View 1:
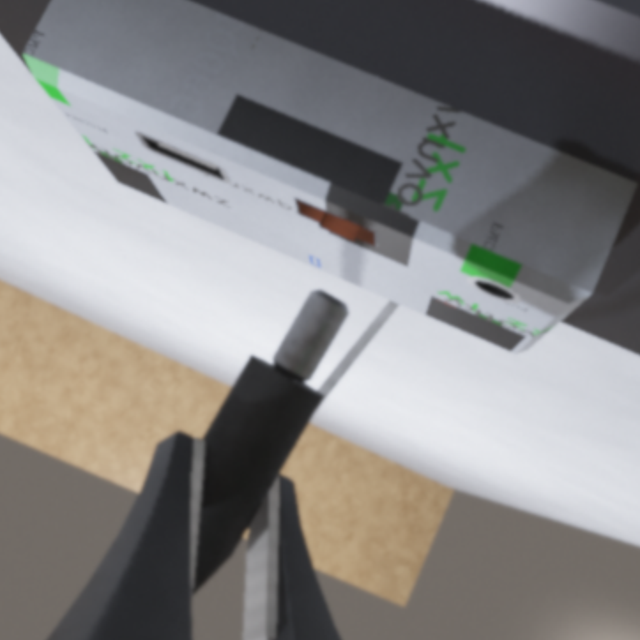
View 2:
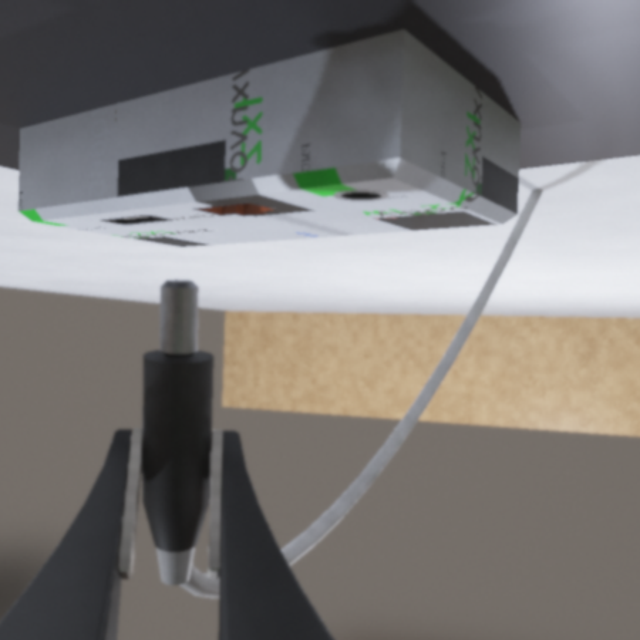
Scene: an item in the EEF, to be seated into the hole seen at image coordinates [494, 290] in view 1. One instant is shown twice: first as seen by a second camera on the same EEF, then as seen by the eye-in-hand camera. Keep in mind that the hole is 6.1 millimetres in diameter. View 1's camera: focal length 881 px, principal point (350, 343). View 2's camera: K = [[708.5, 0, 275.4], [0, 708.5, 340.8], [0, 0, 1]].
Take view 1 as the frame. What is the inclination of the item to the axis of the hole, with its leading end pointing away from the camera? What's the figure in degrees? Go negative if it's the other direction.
-8

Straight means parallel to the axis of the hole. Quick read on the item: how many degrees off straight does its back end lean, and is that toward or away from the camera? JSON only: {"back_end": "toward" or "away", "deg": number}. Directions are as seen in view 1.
{"back_end": "away", "deg": 8}
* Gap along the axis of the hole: 13.9 mm
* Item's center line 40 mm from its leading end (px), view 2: (175, 540)

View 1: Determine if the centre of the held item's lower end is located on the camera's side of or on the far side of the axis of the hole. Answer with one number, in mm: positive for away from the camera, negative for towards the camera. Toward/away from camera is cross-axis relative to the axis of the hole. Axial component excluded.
-18.7
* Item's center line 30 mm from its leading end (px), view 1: (209, 511)
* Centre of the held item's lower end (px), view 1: (333, 296)
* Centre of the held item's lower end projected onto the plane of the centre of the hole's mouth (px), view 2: (182, 183)

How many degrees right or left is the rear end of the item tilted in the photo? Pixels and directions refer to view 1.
6° left.

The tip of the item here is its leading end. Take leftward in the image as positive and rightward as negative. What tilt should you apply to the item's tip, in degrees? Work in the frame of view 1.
6°
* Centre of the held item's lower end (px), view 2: (179, 280)
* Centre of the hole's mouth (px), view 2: (361, 195)

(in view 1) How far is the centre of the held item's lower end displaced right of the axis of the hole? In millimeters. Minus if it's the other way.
-18.8

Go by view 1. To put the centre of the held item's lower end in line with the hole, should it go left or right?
Right
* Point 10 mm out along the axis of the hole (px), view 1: (466, 352)
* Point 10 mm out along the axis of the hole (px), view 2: (359, 262)
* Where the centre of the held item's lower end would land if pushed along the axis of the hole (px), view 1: (379, 195)
